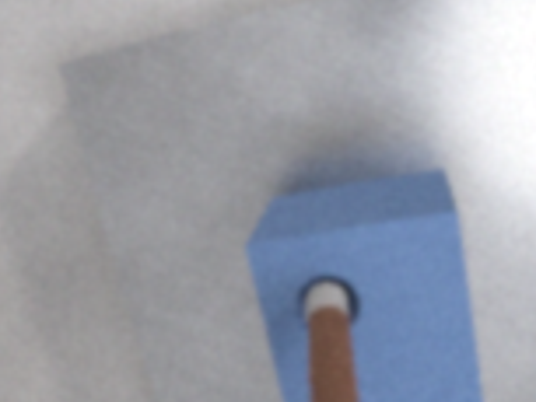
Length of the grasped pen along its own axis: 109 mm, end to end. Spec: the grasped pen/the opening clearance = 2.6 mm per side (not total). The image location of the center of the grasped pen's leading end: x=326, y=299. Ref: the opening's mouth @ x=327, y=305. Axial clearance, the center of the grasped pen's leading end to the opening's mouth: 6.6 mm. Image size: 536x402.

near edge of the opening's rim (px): x=333, y=277
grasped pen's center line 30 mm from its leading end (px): x=332, y=374
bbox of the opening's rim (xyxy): [297, 276, 358, 334]
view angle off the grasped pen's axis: 26 degrees
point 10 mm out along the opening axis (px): x=324, y=324
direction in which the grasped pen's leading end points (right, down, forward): [-0.01, -0.52, 0.85]
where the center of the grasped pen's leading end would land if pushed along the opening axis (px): x=328, y=288
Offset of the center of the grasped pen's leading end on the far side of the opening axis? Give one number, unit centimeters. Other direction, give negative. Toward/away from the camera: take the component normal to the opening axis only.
-0.4
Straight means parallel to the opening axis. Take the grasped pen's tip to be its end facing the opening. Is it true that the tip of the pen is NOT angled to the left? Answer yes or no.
no
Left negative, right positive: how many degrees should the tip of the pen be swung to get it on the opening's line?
7°
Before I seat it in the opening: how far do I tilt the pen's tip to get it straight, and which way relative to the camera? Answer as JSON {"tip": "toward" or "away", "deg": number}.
{"tip": "away", "deg": 3}
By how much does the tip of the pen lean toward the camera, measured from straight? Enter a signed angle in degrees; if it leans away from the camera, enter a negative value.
3°
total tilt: 8 degrees
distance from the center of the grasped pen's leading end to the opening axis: 0.4 cm
